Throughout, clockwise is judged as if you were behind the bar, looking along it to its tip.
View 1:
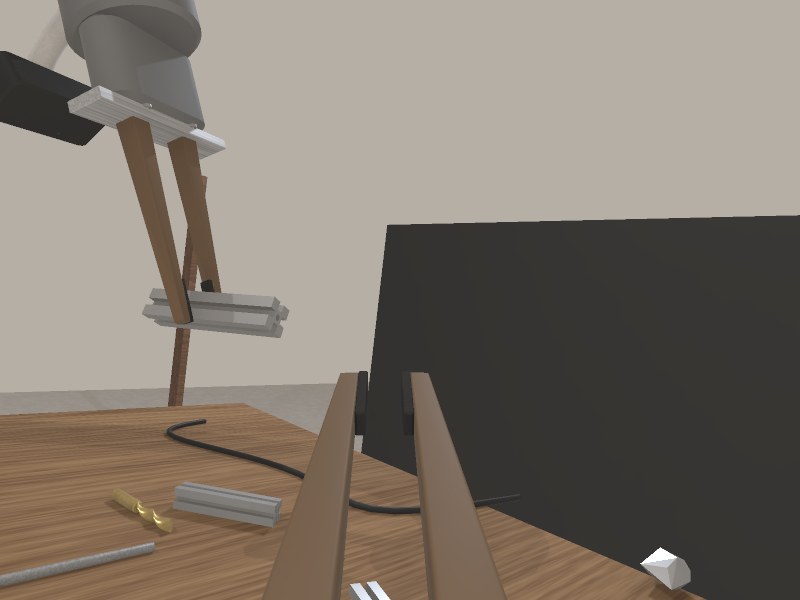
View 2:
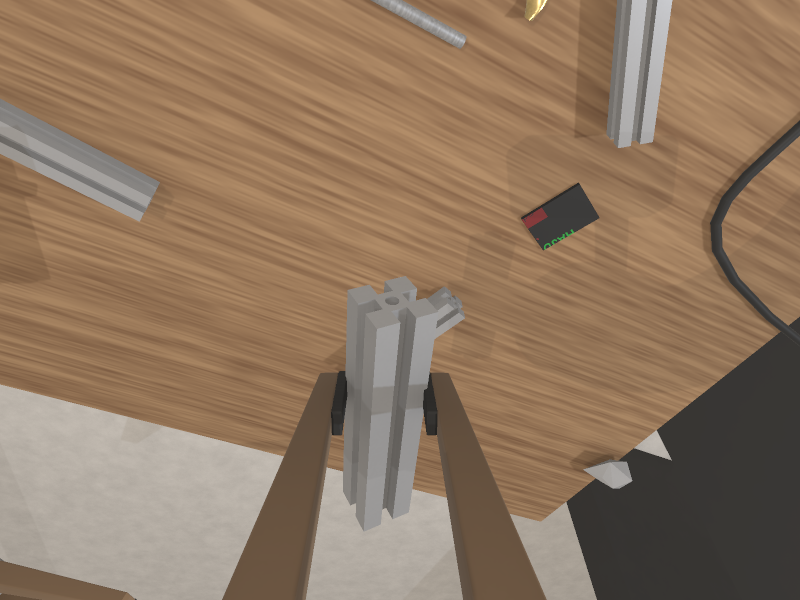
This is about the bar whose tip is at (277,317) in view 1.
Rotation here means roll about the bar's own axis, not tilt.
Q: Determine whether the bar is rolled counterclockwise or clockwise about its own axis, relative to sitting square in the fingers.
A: counterclockwise
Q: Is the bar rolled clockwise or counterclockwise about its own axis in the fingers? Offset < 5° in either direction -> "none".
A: counterclockwise
